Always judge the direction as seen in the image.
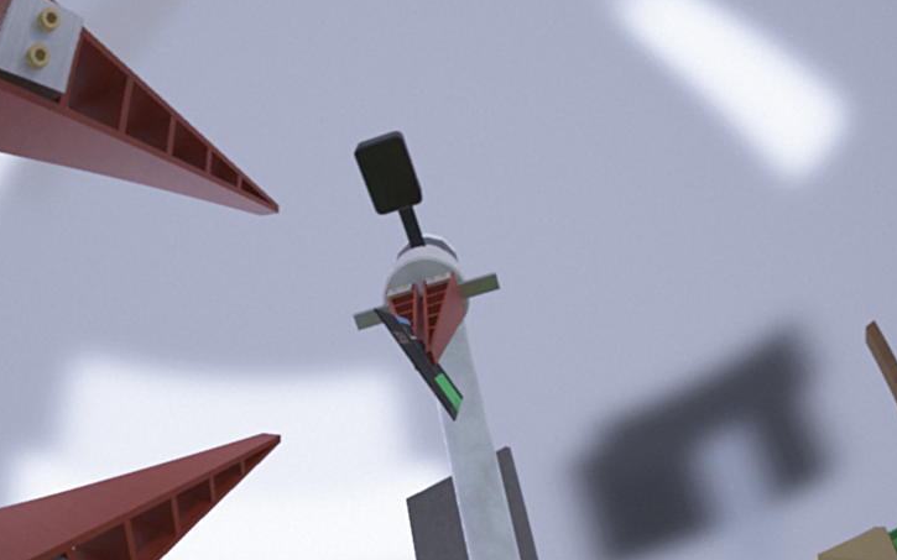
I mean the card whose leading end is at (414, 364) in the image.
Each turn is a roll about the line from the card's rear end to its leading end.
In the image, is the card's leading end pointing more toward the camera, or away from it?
Toward
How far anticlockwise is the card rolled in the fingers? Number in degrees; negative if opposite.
20
